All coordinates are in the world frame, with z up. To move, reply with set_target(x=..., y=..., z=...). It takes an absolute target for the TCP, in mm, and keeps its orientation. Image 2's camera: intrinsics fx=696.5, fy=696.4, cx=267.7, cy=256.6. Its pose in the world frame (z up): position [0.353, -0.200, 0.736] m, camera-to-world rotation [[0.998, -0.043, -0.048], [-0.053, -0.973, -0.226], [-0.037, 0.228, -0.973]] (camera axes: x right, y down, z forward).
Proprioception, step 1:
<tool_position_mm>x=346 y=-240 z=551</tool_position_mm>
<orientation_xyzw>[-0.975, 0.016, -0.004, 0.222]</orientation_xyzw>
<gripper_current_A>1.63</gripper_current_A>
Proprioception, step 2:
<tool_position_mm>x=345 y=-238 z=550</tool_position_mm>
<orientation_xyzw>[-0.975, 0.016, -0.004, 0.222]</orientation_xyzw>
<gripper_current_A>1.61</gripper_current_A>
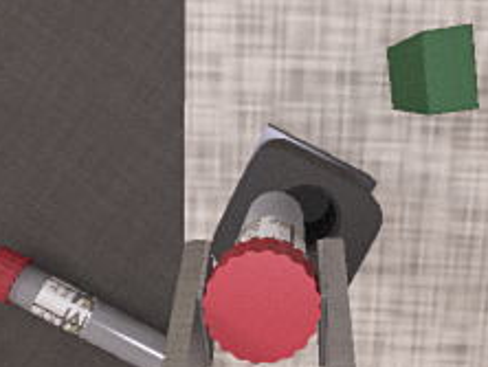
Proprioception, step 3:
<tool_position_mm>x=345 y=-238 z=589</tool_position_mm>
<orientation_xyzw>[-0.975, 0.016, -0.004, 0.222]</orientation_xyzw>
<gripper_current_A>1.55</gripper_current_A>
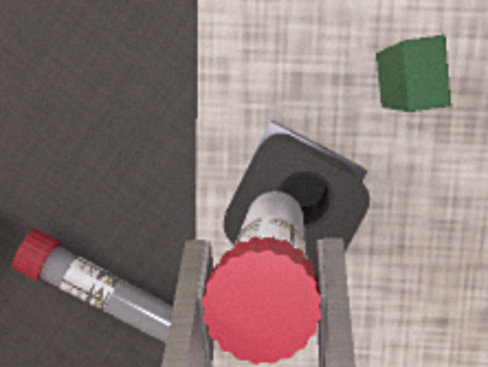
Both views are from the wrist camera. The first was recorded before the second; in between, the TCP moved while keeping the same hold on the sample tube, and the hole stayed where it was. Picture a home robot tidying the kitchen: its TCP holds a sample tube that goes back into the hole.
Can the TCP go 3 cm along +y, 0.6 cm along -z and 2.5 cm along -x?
set_target(x=320, y=-208, z=583)
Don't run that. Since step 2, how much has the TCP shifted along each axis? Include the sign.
x=0 y=0 z=39
